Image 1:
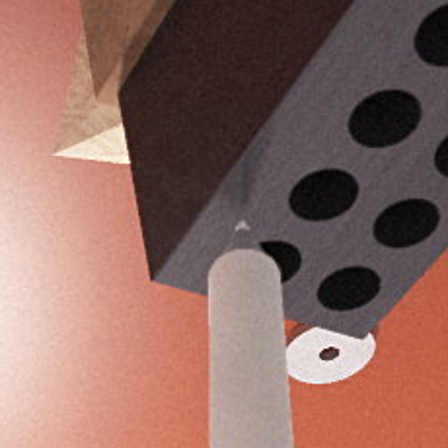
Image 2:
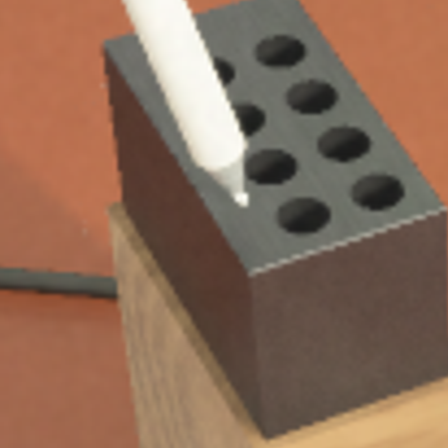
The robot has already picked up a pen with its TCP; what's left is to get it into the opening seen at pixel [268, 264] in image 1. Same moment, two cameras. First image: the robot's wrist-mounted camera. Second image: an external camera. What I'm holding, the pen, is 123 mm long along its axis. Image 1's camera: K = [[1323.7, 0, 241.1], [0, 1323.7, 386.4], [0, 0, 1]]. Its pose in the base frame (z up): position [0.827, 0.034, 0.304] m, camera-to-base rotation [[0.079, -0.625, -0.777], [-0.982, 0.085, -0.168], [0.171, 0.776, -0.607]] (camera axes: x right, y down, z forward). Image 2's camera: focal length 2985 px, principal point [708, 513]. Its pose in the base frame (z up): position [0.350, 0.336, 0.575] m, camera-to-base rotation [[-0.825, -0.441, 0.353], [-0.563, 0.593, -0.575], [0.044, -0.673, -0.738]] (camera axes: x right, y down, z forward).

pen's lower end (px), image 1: [242, 223]
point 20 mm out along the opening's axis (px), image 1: [291, 355]
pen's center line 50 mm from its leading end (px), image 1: [251, 435]
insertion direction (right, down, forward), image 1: [-0.17, -0.78, 0.61]
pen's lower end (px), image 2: [242, 203]
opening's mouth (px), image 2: [303, 216]
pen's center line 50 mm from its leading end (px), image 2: [161, 18]
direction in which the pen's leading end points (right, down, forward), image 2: [0.20, 0.64, 0.74]
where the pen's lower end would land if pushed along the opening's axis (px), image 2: [243, 208]
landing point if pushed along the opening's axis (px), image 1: [240, 217]

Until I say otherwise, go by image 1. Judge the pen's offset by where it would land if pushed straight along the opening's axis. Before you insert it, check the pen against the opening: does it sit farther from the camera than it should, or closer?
Closer

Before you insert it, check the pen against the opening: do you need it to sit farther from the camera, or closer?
Farther

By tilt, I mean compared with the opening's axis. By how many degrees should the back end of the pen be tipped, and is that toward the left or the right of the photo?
6.1°, toward the right.

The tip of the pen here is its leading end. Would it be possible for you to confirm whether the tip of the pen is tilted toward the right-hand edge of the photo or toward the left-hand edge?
It is tilted toward the right-hand edge.

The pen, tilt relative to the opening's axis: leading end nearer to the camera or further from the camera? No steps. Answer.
further

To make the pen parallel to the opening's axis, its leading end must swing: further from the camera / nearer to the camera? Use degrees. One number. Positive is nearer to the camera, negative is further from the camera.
12.9

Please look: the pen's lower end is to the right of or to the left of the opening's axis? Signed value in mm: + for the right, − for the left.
-2.6

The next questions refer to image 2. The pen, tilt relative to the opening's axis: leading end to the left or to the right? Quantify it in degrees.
right, 14.2 deg

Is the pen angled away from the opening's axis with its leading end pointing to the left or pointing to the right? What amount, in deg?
right, 14.2 deg
